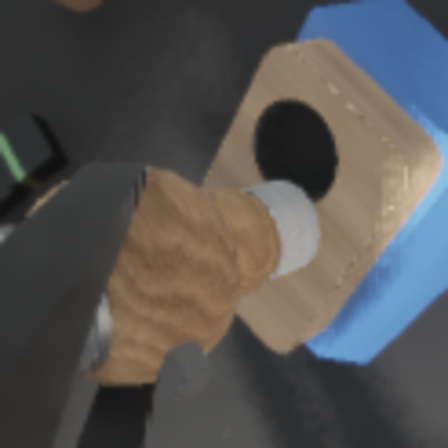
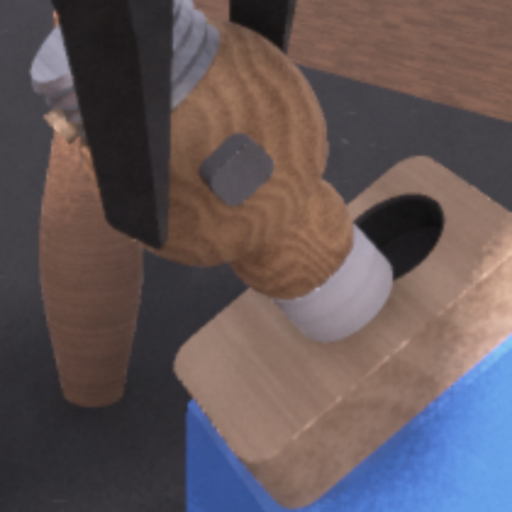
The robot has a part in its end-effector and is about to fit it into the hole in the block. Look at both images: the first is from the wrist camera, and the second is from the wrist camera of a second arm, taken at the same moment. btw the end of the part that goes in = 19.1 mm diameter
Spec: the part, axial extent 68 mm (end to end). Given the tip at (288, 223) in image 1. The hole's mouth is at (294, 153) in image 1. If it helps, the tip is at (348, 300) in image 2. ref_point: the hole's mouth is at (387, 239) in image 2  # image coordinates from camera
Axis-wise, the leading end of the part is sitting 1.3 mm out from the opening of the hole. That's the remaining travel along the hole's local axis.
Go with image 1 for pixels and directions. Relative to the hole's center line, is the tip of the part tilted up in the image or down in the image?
down

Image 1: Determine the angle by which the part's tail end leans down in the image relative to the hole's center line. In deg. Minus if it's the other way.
-3

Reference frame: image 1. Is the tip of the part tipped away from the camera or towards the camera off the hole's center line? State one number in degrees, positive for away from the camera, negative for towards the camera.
-6

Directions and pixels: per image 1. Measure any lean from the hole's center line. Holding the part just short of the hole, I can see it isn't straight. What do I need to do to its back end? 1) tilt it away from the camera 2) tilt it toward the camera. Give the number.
2

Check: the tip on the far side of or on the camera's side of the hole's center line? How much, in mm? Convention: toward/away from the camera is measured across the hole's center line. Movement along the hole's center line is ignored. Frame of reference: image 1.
far side, 7.2 mm

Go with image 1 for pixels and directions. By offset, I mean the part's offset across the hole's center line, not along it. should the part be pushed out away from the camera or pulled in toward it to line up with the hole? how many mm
pulled in toward the camera, 7.2 mm
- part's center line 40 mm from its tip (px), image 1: (130, 275)
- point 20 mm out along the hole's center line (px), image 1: (227, 175)
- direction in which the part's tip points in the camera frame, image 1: [0.70, -0.31, 0.64]
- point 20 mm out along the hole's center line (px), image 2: (330, 162)
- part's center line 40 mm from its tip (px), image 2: (202, 142)
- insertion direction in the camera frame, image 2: [0.59, 0.71, 0.38]
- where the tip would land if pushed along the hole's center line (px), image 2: (352, 305)
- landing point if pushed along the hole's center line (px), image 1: (292, 222)

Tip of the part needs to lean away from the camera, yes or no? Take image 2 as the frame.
Yes

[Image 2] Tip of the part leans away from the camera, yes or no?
No
